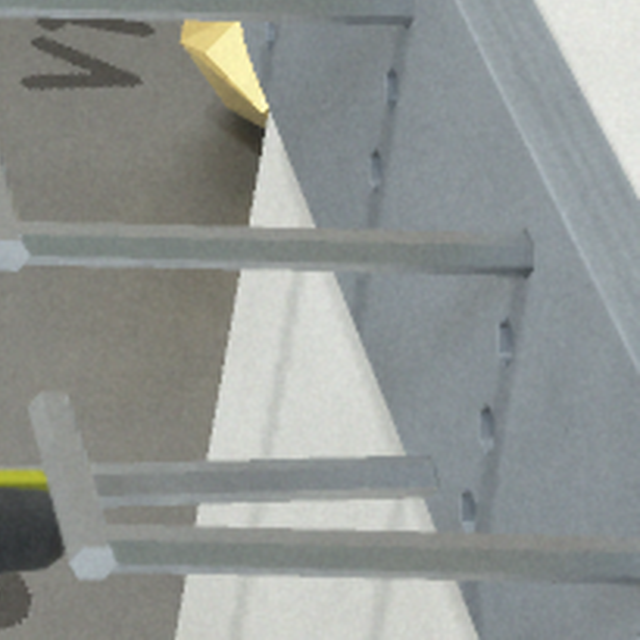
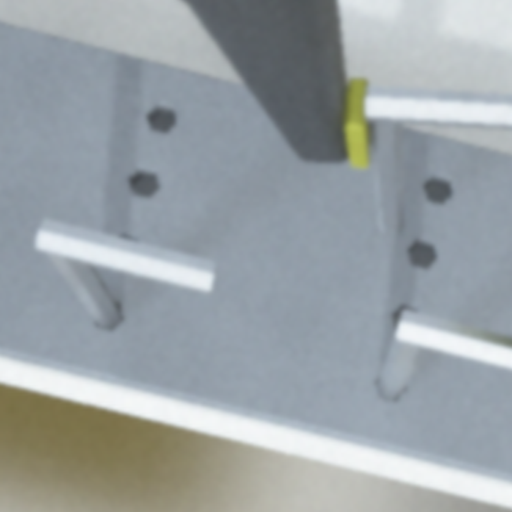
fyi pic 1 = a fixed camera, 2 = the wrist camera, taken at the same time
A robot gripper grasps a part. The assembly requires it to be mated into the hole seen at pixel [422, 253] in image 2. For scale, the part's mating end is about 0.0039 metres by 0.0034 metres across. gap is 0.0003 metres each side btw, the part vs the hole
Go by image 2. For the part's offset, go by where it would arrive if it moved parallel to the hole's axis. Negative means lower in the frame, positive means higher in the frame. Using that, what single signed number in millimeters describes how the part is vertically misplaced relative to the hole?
+2.5 mm
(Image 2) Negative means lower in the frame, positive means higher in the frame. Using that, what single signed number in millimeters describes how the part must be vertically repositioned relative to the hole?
-2.5 mm
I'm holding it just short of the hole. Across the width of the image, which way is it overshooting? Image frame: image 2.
To the left.
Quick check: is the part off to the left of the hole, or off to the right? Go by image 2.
It's off to the left.
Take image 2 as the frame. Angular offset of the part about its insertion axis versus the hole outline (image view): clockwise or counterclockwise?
counterclockwise
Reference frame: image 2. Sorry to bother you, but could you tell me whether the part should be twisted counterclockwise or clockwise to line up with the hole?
Clockwise
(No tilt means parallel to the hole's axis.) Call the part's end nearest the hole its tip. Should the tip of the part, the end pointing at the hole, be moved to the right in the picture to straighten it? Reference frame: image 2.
No
